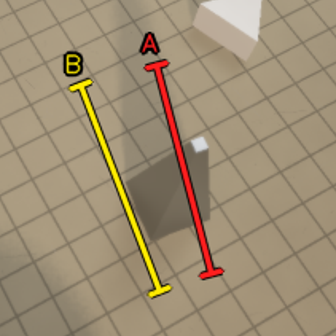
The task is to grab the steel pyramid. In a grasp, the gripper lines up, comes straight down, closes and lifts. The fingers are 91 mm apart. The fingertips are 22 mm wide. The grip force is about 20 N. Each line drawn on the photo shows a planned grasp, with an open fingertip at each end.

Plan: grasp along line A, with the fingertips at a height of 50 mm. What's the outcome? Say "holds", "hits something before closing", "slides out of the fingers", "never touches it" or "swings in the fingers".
holds
